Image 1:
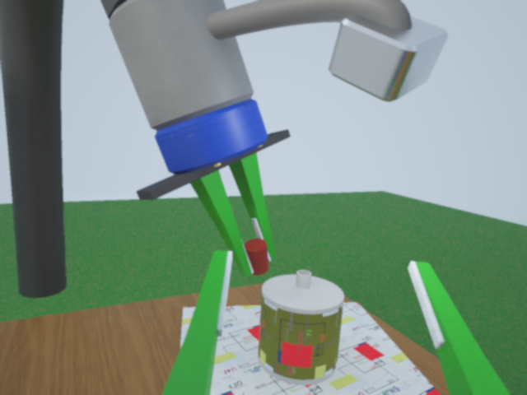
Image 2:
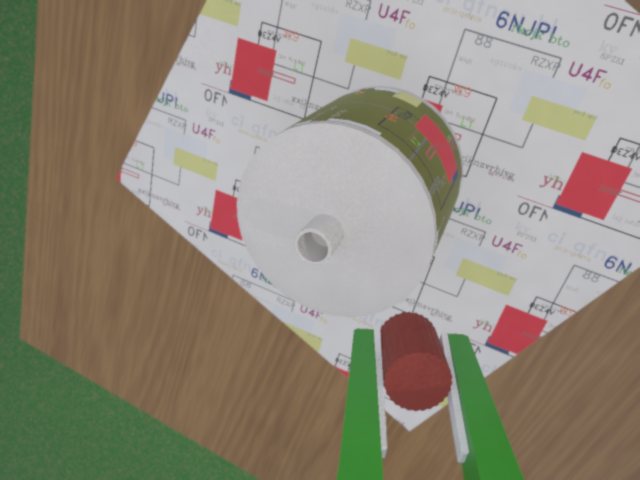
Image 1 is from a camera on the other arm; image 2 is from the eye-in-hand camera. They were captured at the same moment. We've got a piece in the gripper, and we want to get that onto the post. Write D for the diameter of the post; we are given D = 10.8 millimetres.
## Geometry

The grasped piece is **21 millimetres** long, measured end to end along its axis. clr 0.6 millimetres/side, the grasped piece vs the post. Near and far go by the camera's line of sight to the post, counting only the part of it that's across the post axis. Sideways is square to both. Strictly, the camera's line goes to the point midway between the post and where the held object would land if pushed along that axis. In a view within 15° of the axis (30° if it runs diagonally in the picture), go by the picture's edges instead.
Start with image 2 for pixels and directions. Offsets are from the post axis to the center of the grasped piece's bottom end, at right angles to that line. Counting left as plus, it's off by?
-34 mm
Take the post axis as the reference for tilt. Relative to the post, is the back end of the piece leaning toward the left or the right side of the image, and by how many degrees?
Toward the right side, 14 degrees
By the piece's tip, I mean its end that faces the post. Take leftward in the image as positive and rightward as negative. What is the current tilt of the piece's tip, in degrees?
14°
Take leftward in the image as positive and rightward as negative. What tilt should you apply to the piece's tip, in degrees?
-14°
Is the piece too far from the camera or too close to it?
Too far from the camera, by 6 mm.
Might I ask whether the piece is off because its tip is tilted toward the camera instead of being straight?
No
